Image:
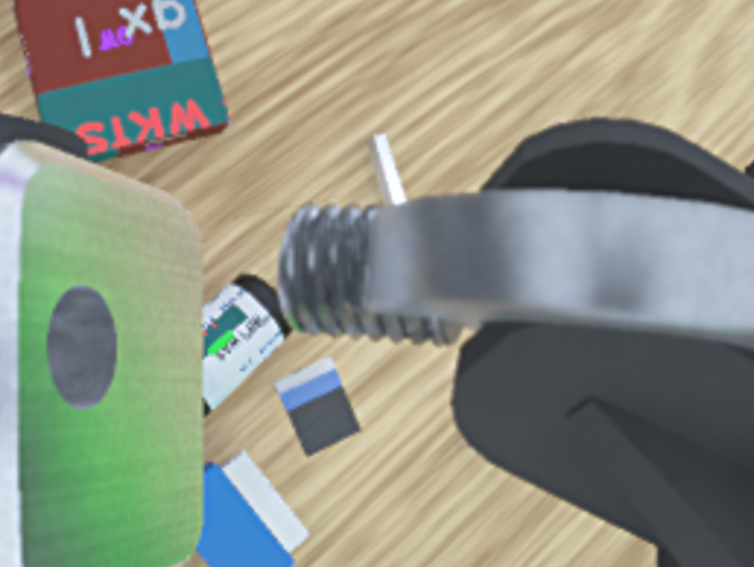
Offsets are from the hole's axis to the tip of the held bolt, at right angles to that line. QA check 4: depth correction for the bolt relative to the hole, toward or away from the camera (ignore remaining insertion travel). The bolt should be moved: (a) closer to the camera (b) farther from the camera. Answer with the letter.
a
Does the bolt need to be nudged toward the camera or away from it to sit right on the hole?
Toward it
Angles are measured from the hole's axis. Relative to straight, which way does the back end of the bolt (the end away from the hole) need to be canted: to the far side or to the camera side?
Far side
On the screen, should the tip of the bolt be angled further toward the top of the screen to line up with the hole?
No
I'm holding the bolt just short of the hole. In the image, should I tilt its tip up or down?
Down
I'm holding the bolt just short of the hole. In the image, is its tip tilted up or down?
Up
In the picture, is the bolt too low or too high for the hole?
It's too high in the picture.
